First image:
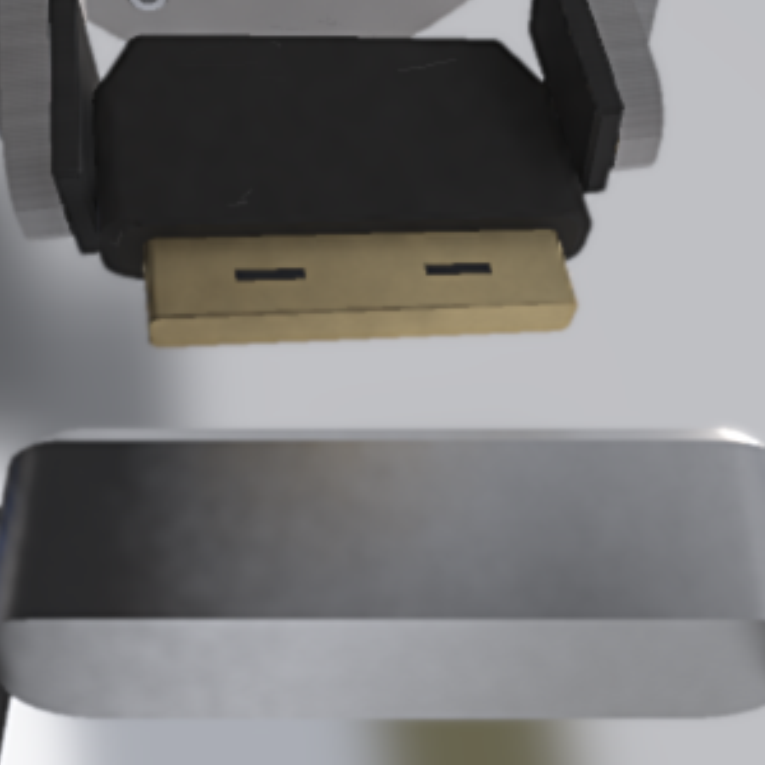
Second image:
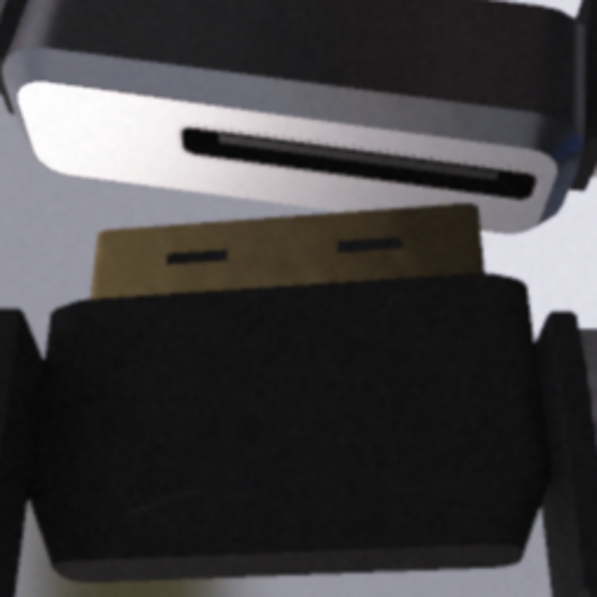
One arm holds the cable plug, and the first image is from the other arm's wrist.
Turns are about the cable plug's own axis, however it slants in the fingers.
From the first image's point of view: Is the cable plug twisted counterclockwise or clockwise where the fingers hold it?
clockwise
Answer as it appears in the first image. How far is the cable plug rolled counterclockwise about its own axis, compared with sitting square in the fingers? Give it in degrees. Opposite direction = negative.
-8
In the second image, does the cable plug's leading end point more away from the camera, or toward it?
away
